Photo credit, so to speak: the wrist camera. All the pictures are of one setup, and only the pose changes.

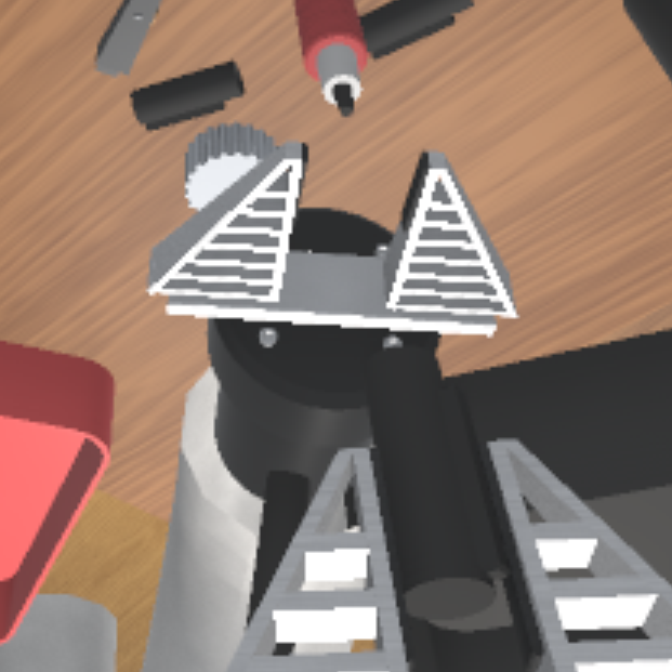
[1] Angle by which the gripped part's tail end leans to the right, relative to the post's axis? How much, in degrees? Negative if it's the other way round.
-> 0.0
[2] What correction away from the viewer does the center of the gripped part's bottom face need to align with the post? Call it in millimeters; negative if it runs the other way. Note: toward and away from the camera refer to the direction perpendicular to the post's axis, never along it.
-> 0.0
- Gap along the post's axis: 58.6 mm

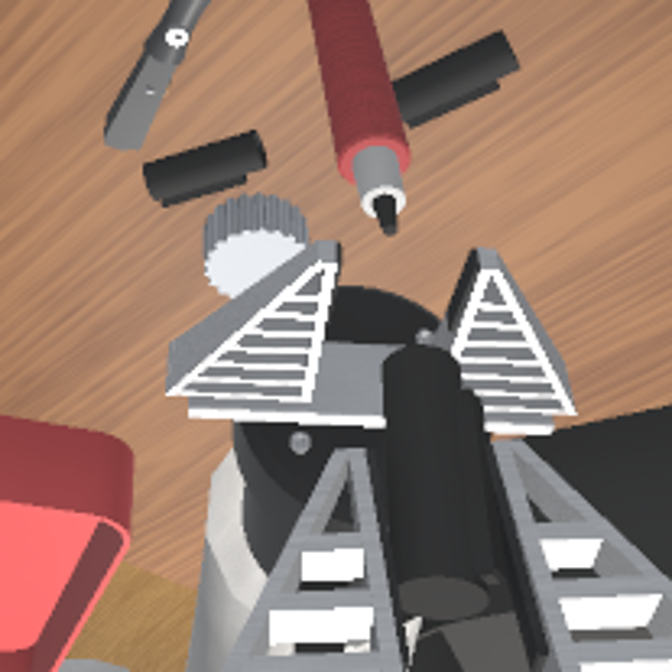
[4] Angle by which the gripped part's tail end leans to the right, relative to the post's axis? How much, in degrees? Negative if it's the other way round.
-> -6.7
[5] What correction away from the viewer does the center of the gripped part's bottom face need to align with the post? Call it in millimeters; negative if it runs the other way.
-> -0.1
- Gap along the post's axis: 26.8 mm

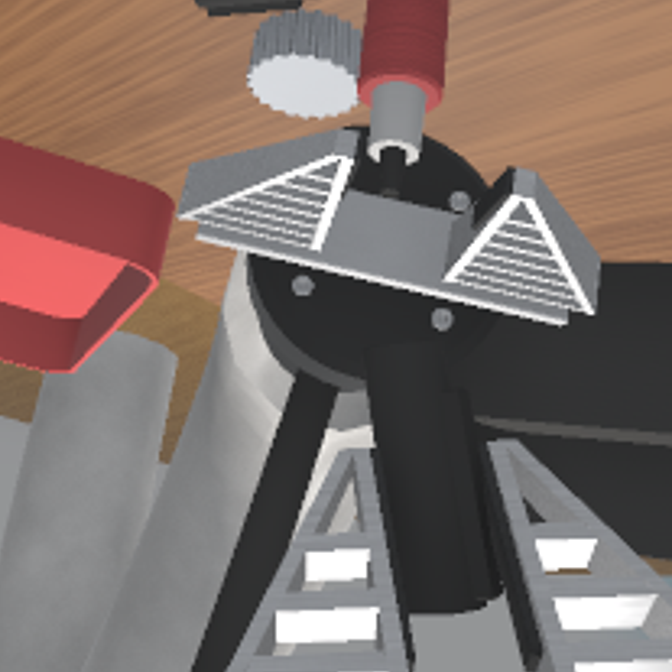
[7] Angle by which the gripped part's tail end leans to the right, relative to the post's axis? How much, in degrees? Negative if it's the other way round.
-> 13.8
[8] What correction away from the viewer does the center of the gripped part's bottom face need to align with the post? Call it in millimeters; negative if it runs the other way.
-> -3.9
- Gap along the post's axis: 21.1 mm

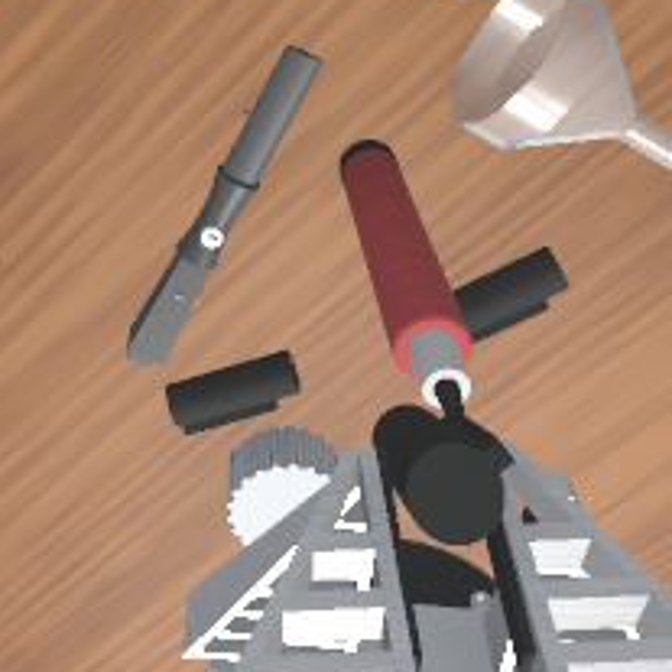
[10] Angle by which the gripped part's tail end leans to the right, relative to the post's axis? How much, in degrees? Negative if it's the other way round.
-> 7.4
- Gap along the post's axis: 3.1 mm

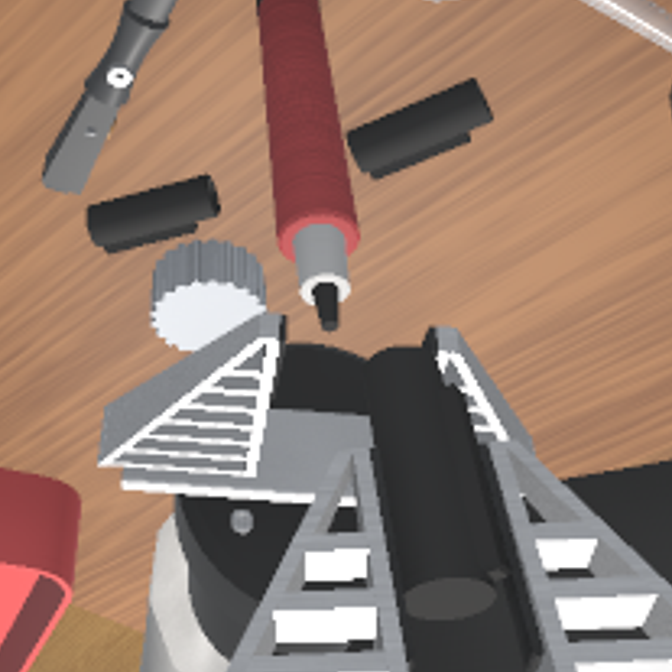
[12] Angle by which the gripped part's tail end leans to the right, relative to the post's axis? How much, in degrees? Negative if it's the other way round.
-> 0.7
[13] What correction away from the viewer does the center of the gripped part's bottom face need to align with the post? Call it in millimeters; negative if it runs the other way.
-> -5.2
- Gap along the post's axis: 4.8 mm

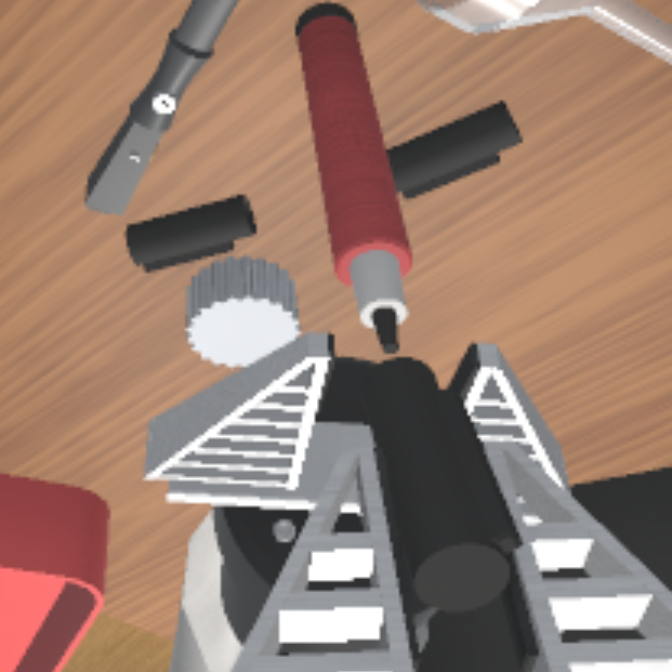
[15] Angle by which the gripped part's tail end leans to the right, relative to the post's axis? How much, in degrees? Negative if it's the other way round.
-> 4.9
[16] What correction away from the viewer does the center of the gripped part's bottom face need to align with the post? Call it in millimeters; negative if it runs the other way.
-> 2.6
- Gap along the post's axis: 8.4 mm

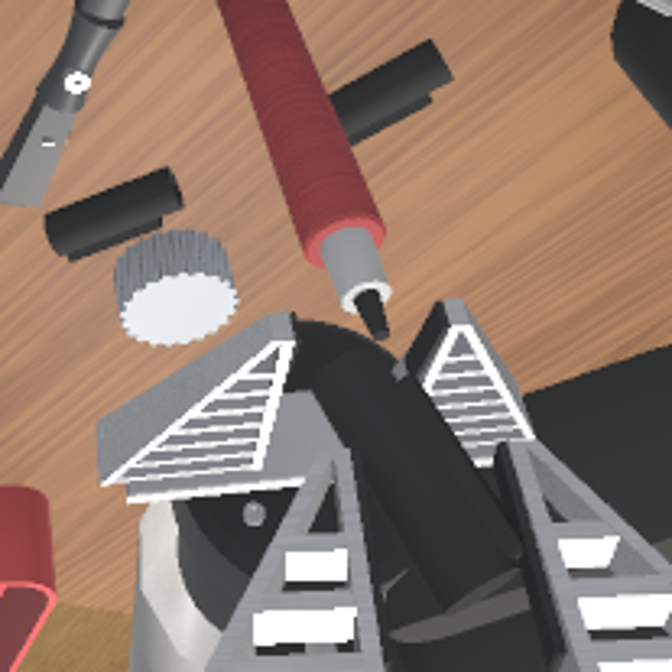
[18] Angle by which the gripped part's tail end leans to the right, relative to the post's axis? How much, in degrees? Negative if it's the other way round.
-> 12.3
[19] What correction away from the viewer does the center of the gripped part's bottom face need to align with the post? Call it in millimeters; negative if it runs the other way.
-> -2.1
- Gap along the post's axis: 1.5 mm

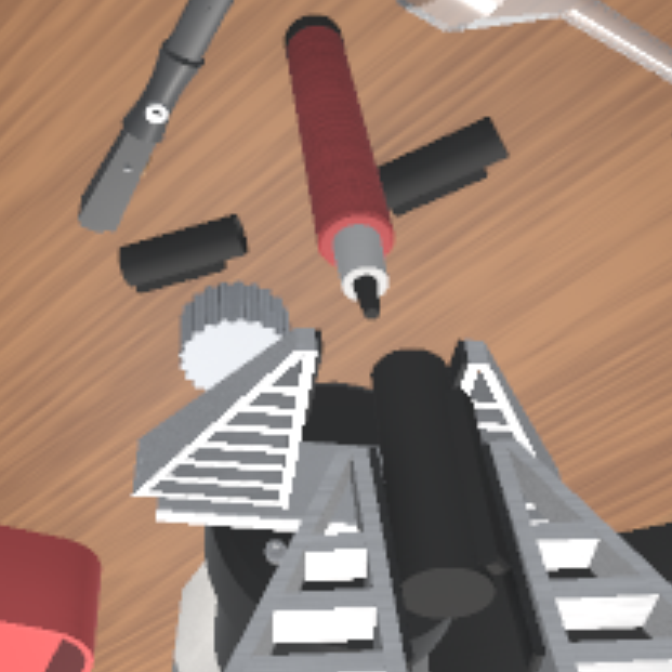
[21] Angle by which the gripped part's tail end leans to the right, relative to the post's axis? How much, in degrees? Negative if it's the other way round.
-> -3.2
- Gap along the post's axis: 12.1 mm
